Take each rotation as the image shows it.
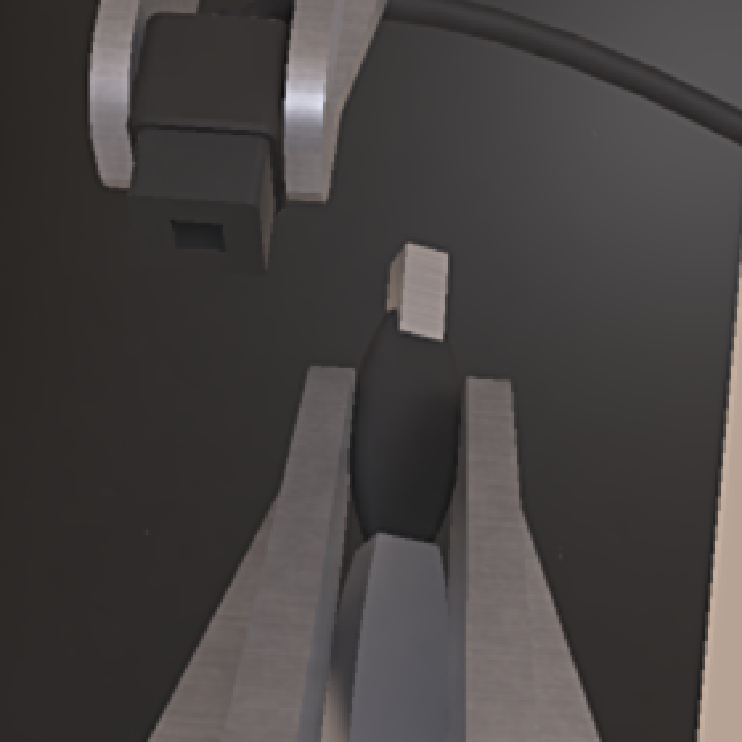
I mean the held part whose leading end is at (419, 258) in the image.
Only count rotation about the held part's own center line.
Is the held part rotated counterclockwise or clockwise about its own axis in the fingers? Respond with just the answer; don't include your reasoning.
Clockwise
